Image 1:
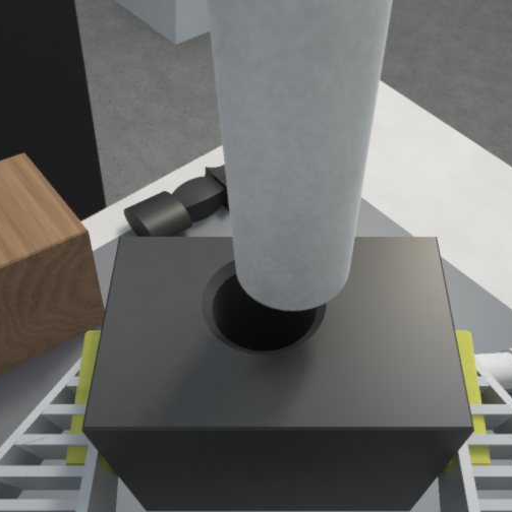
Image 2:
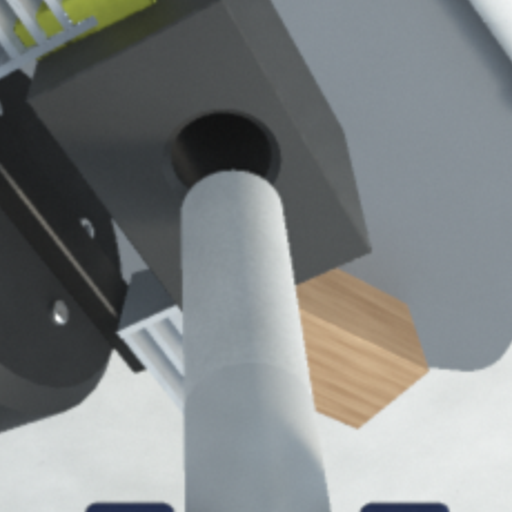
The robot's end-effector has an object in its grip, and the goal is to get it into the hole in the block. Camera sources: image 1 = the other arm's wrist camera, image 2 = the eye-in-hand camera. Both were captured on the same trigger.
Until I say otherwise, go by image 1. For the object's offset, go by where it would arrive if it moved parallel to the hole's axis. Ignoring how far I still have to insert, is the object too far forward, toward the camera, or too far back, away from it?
It's too far forward.
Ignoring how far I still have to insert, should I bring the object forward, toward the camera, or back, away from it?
I should bring it back.
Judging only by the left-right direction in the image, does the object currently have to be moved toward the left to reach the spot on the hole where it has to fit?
Yes
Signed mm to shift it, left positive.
4 mm
